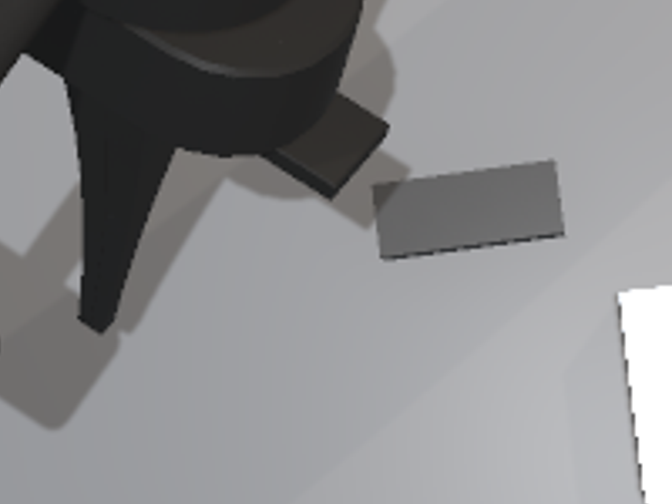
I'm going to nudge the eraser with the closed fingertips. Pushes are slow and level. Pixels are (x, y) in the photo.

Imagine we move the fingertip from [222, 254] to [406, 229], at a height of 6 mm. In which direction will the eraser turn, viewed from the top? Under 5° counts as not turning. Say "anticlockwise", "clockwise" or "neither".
neither
